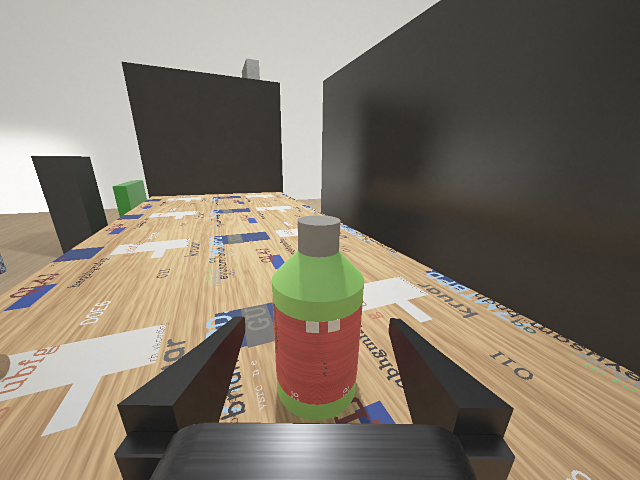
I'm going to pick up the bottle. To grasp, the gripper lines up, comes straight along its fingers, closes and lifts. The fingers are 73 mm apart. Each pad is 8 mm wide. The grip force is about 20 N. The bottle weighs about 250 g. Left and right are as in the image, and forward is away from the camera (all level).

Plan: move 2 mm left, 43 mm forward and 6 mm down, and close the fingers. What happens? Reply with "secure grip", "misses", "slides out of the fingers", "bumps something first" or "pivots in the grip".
secure grip
